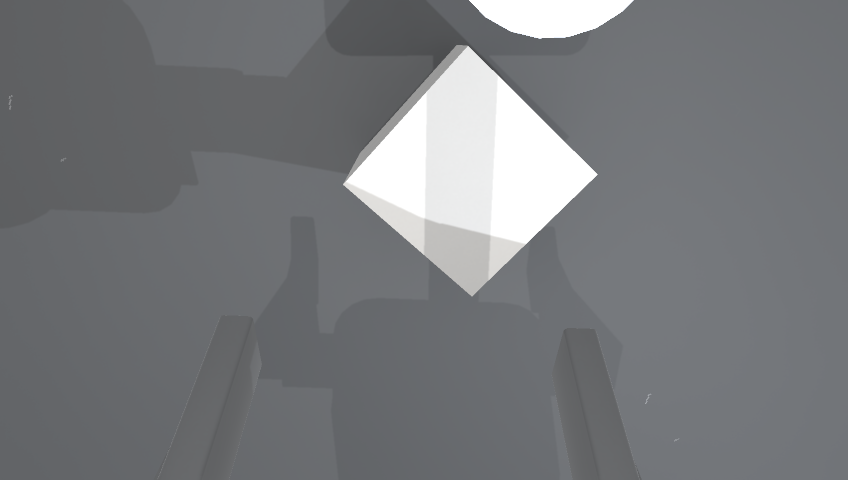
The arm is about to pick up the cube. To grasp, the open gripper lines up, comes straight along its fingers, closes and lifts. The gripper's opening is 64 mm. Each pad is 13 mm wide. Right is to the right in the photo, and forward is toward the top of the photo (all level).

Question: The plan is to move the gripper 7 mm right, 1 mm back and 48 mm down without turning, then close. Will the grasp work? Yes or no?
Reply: No

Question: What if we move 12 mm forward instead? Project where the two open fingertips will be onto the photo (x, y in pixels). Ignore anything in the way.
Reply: (253, 288) and (561, 300)
